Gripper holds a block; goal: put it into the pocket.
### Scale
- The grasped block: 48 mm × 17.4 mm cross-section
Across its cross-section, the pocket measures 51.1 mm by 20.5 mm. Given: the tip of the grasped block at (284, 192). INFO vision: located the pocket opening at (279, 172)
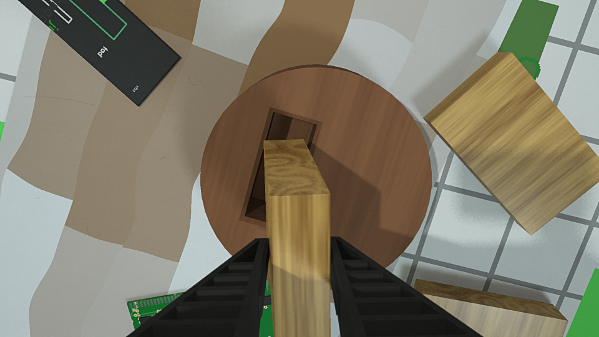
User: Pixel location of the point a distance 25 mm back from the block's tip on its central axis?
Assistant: (288, 211)

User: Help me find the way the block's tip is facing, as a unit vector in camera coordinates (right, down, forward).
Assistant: [-0.09, -0.25, 0.96]

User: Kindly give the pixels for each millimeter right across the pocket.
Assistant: 2.2

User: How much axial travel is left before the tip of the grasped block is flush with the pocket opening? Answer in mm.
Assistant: Hard to tell when looking along the axis: probably 0 to 11 mm. A look from the side would settle it.

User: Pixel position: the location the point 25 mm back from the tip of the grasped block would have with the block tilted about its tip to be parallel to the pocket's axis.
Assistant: (282, 210)

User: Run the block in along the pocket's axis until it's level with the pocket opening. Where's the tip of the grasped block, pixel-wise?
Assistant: (285, 188)

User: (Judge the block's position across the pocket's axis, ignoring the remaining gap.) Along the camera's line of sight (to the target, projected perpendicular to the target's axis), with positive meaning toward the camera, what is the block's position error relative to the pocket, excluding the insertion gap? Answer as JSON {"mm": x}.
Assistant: {"mm": -6.8}

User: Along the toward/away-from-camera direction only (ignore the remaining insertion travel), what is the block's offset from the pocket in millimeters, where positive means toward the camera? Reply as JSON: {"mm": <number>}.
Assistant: {"mm": -6.8}

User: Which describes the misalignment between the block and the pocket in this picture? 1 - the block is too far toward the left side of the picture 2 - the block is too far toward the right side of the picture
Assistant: 2

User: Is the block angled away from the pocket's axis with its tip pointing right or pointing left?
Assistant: Left

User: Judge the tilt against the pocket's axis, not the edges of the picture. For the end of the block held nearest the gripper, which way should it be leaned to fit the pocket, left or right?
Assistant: left

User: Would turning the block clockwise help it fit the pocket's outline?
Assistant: Yes.

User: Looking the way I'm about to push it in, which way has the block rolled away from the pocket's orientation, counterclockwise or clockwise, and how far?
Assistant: Counterclockwise, 17°.
